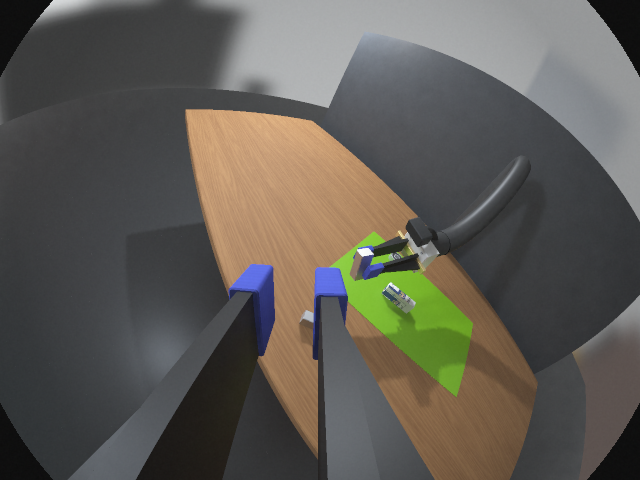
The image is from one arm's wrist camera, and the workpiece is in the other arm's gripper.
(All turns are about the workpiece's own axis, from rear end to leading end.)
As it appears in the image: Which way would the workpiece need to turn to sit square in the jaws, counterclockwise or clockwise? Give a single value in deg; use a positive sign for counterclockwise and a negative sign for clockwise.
-16
